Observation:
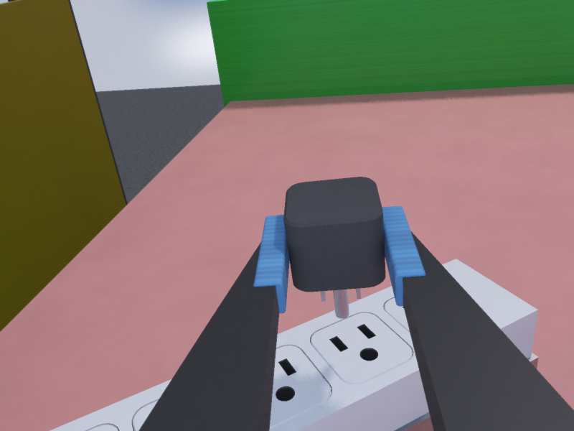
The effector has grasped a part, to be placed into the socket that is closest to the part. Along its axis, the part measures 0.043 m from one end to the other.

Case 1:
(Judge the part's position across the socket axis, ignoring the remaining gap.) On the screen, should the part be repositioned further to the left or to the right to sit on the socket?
It should be repositioned further to the right.
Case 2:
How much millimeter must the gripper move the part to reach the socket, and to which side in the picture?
5.8 mm to the right
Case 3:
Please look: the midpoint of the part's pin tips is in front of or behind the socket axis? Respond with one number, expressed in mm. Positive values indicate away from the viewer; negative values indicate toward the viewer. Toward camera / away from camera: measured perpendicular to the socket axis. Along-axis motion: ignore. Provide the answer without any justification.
-3.0
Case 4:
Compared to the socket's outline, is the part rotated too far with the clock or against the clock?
with
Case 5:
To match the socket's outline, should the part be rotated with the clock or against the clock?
against
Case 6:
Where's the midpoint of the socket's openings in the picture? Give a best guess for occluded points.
(360, 345)
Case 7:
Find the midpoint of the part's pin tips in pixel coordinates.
(341, 304)
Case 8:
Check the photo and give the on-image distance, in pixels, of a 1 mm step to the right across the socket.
2.7
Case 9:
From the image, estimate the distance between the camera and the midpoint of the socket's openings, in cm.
20.7 cm
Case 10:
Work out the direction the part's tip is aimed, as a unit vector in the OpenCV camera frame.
[0.13, 0.87, 0.48]
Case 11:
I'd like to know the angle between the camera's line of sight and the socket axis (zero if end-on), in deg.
48 deg
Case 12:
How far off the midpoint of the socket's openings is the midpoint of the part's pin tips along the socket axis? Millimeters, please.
22.0 mm
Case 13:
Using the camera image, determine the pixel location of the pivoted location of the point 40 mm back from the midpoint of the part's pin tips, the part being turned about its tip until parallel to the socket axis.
(334, 204)
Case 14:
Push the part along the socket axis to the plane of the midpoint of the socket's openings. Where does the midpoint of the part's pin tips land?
(345, 351)
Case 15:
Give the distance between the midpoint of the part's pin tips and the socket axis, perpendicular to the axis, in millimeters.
6.5 mm
